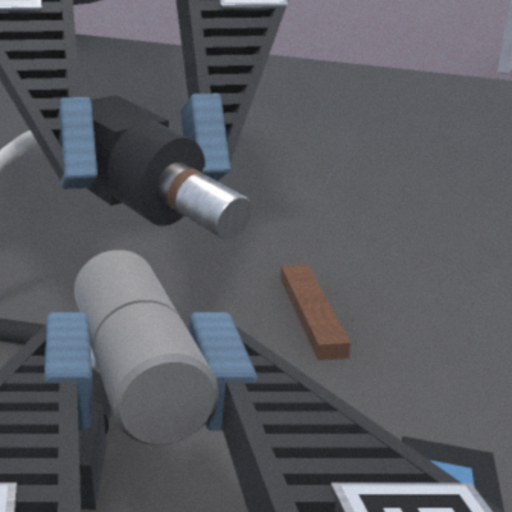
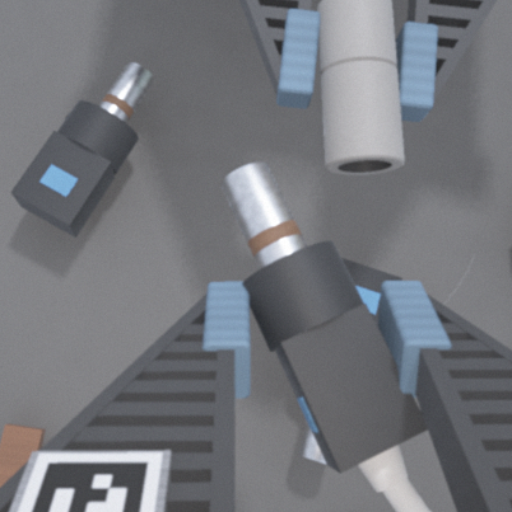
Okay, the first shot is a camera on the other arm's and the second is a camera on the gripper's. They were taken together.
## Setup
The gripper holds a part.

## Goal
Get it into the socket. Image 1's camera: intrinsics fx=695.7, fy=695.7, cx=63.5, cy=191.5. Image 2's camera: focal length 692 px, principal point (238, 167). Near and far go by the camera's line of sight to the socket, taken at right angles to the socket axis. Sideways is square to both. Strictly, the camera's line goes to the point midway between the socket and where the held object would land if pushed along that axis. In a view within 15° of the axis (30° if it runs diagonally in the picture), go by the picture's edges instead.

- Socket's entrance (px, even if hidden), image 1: (114, 286)
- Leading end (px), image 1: (234, 218)
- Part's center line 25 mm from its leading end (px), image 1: (157, 173)
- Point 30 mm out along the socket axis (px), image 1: (87, 227)
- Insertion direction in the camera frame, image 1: [0.14, 0.34, -0.93]
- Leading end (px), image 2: (243, 174)
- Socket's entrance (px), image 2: (364, 166)
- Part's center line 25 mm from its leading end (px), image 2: (301, 294)
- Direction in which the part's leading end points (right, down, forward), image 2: [-0.41, -0.86, 0.31]
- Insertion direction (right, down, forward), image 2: [-0.02, -0.97, 0.23]
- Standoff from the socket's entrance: 4 mm
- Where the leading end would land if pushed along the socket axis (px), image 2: (243, 155)
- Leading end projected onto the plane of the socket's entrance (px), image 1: (241, 225)
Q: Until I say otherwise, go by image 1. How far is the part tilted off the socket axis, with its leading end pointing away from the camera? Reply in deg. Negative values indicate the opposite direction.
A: +18
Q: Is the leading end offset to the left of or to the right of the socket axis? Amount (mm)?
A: 27 mm right
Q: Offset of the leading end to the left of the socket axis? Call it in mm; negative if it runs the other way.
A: -27
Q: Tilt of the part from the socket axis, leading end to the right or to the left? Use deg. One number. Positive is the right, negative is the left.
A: +16
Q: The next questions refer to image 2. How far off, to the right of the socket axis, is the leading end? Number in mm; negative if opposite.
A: -24
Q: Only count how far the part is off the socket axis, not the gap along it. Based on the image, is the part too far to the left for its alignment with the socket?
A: Yes
